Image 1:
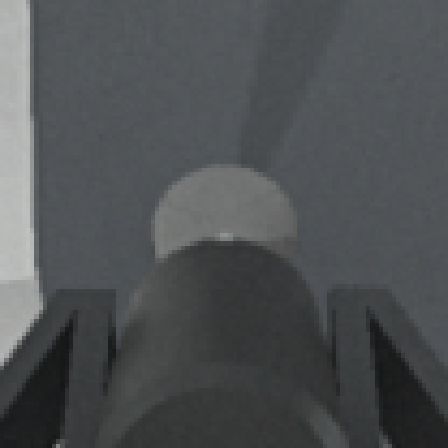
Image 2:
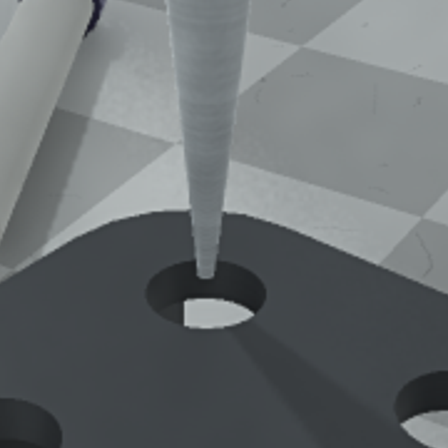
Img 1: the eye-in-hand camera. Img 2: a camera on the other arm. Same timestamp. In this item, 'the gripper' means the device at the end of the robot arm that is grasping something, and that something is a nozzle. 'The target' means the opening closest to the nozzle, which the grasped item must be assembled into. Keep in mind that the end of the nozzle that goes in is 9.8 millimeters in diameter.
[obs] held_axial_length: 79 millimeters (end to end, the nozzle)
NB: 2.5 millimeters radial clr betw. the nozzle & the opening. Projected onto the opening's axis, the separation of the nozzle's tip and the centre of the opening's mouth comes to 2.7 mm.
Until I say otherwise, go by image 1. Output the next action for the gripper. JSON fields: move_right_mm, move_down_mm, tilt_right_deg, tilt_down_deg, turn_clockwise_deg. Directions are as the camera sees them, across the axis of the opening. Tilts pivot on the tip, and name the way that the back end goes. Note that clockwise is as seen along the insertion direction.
{"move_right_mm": 0.0, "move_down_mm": 0.0, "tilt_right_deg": 0, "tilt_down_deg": 0, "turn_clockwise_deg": 0}
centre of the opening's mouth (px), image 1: (225, 239)
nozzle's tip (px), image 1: (224, 244)
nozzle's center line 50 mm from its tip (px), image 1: (222, 372)
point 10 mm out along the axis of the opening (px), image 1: (224, 258)
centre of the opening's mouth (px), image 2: (205, 292)
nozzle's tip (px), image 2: (206, 274)
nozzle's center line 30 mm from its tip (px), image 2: (208, 36)
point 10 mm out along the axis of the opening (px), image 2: (206, 221)
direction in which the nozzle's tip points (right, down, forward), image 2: [-0.01, 0.76, 0.65]
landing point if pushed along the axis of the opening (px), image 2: (205, 292)
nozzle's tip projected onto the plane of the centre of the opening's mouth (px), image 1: (225, 239)
